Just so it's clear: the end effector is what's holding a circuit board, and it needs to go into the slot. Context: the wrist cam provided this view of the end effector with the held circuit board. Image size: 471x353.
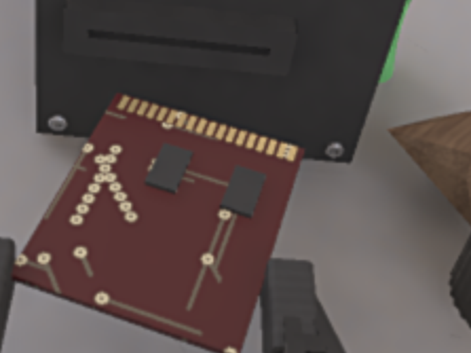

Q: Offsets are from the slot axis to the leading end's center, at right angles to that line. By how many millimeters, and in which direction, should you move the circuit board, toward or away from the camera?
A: 2.6 mm toward the camera

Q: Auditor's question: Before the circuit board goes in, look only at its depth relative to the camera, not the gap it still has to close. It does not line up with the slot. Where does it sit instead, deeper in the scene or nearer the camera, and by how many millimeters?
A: Deeper in the scene, 2.6 mm

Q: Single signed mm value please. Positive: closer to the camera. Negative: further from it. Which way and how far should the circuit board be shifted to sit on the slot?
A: 2.6

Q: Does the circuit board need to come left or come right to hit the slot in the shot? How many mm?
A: Left, 6.6 mm

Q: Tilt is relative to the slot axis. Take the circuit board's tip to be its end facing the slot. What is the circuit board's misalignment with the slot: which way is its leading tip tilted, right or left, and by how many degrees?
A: Right, 17.1 degrees

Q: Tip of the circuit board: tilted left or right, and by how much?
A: Right by 17.1°
